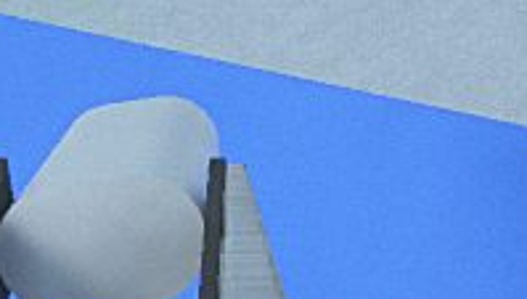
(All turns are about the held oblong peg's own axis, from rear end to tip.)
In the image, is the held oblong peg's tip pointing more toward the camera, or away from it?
away
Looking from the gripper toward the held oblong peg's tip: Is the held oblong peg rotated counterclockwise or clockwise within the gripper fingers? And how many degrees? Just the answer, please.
counterclockwise, 9°
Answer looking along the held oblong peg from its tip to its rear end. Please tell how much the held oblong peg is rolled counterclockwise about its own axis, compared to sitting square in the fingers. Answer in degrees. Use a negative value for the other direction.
-9
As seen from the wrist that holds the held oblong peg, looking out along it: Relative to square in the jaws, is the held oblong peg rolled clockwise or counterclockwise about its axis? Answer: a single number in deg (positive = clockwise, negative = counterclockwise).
-9
